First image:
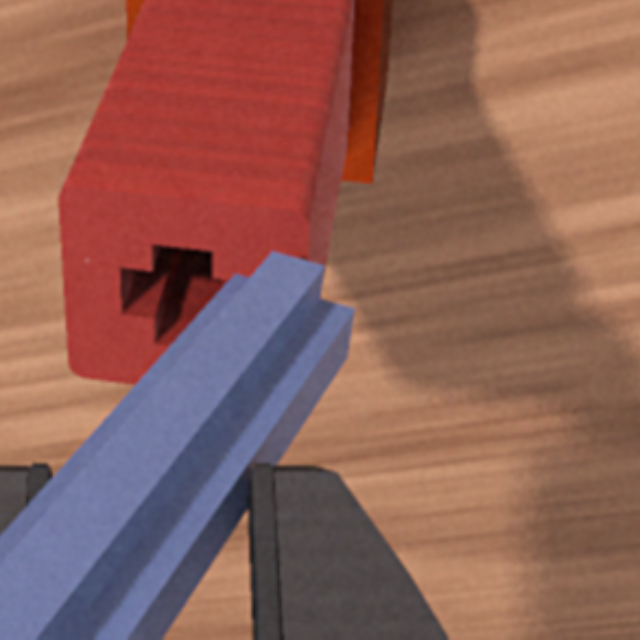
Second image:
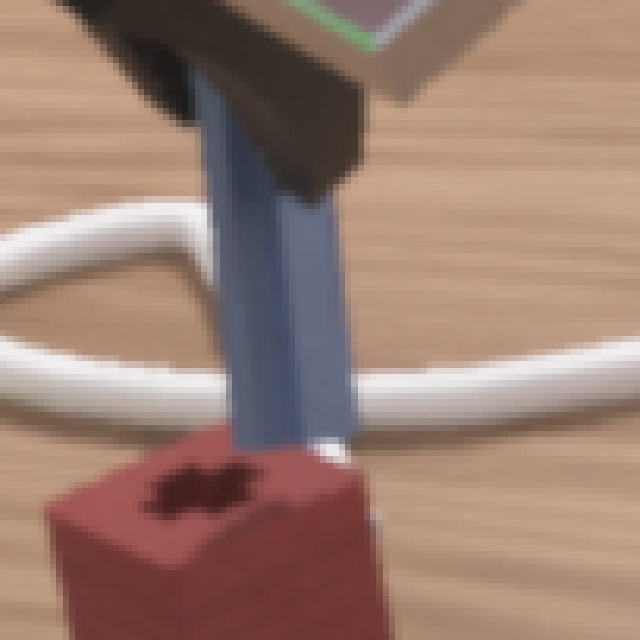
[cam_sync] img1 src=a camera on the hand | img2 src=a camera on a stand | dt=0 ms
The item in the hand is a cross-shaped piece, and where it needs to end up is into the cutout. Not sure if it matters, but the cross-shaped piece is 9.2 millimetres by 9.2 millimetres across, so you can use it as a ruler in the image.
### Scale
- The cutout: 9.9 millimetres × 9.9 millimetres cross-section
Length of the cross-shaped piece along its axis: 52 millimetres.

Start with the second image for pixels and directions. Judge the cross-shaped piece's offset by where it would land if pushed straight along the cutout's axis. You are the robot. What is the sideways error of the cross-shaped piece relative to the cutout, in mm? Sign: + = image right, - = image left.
+7.9 mm
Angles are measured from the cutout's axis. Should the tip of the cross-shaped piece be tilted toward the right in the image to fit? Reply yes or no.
yes
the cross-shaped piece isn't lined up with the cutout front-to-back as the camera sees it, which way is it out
forward, toward the camera
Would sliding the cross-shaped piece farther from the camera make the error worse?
No
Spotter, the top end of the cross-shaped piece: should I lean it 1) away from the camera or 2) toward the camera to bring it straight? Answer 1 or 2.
2
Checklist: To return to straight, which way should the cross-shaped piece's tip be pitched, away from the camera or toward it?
The tip should be pitched 17° away from the camera.
